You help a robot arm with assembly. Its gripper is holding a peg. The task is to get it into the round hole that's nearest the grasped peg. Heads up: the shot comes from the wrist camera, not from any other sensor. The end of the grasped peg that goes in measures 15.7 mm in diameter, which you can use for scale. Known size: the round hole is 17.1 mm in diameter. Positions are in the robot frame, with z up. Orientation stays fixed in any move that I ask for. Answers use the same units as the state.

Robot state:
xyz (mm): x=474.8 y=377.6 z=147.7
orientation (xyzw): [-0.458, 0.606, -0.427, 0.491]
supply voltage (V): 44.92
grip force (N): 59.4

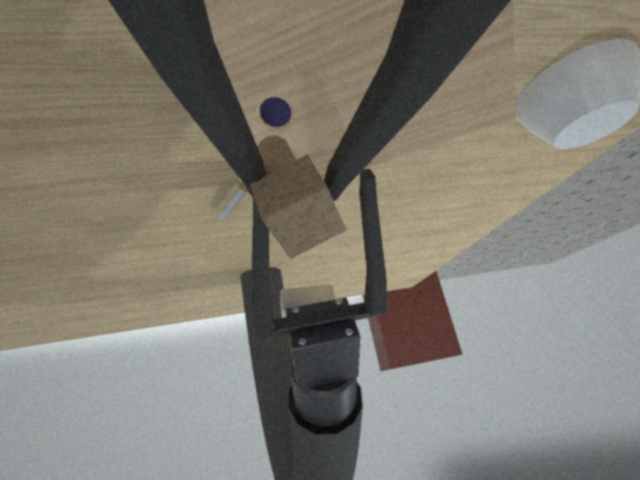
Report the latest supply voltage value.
44.92 V

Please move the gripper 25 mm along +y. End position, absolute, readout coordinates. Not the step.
x=474.8 y=402.6 z=147.7
